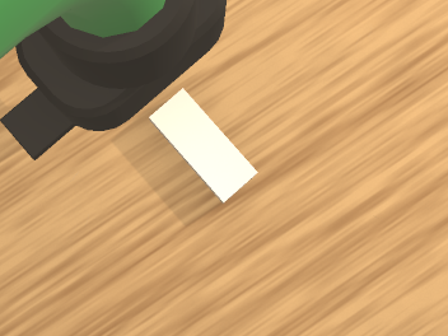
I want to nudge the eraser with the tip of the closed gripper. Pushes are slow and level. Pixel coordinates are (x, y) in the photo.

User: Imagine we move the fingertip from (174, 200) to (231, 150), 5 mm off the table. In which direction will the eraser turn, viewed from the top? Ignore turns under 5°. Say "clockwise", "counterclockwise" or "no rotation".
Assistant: counterclockwise
